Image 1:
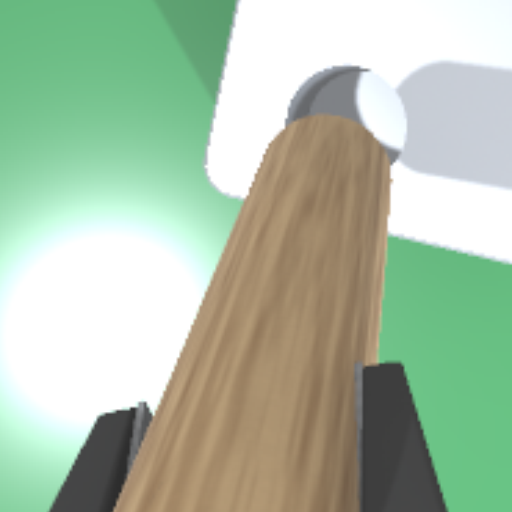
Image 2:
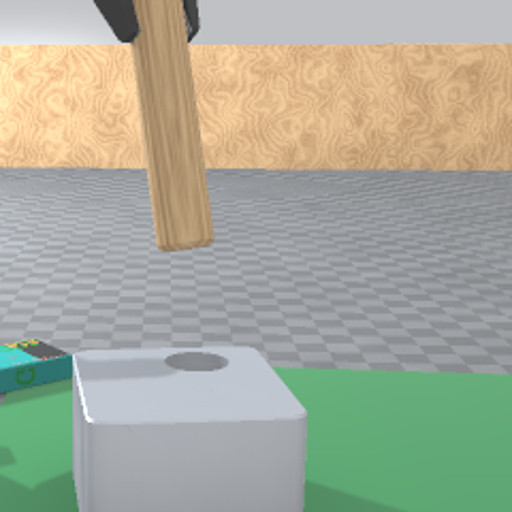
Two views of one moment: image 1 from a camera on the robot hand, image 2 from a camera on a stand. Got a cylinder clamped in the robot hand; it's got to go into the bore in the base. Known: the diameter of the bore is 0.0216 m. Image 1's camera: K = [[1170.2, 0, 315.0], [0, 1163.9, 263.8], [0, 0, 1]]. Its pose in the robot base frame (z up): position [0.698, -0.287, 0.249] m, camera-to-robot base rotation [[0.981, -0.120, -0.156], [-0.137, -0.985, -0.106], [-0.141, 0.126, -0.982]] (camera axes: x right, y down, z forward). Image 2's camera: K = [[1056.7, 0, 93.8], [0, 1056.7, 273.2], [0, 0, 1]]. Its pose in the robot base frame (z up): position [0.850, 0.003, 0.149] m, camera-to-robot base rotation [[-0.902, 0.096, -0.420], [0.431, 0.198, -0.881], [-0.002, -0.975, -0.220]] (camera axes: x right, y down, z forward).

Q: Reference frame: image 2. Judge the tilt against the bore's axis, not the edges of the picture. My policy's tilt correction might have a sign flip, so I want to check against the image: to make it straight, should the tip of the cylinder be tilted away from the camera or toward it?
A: The tip should be tilted away from the camera.
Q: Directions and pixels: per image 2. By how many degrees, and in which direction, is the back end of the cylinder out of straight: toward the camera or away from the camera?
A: 14°, away from the camera
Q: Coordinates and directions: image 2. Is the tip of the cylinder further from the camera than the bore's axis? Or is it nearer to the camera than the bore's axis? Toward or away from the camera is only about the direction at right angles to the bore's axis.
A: Further
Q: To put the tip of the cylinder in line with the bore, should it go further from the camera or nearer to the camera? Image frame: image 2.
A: Nearer
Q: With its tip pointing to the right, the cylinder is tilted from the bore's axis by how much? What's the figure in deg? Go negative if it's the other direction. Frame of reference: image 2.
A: 9
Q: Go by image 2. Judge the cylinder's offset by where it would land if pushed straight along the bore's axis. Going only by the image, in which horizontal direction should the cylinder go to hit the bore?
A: Rightward
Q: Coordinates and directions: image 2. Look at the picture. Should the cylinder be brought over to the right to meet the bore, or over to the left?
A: right
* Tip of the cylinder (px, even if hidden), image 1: [326, 174]
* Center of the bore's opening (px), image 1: [345, 126]
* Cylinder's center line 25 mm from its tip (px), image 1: [311, 238]
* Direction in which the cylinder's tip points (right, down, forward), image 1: [0.09, -0.39, 0.92]
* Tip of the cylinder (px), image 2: [186, 248]
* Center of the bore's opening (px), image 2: [196, 361]
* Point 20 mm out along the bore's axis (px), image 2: [197, 303]
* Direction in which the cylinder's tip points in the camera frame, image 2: [0.13, 0.99, -0.03]
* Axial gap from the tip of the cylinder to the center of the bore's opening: 37 mm
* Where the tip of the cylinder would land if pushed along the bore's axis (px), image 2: [184, 356]
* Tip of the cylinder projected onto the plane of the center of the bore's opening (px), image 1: [354, 163]
